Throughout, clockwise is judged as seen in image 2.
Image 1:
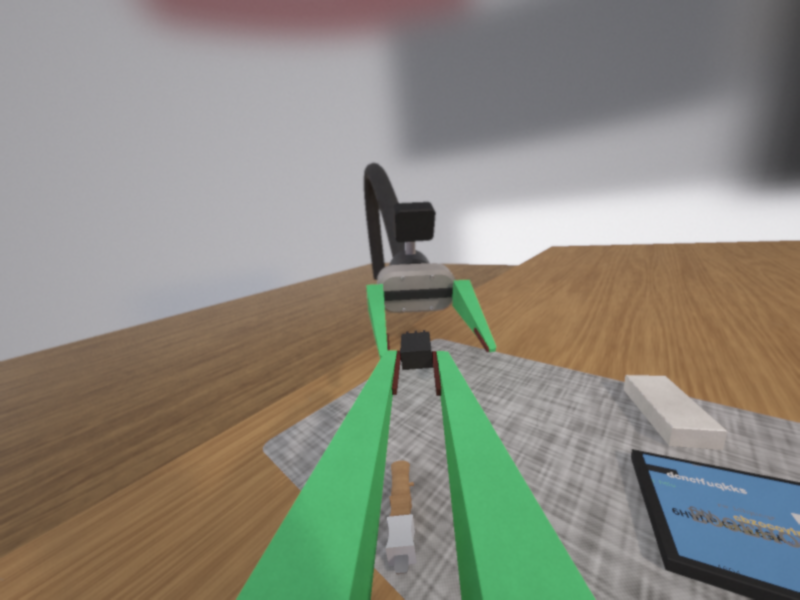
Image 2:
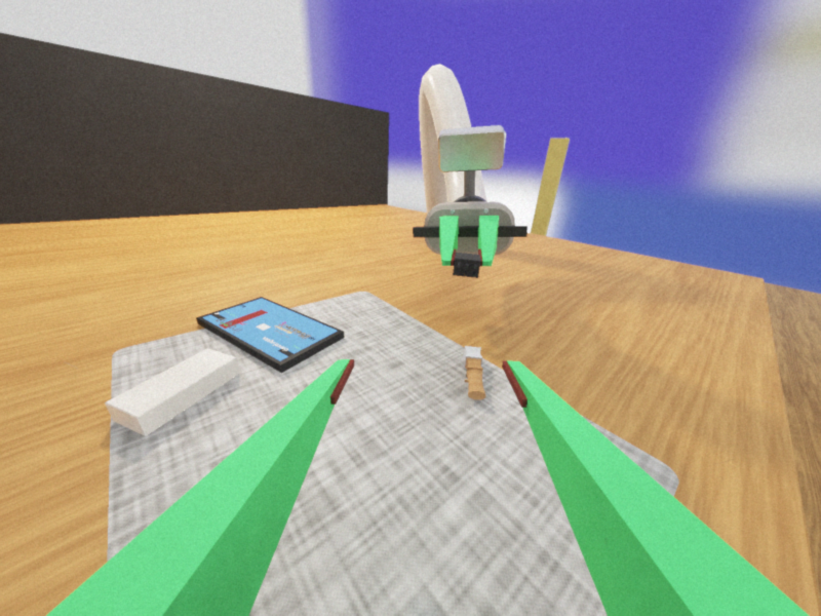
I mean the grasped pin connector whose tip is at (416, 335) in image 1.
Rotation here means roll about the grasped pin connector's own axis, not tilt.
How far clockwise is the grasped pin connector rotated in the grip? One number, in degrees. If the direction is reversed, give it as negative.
5.5
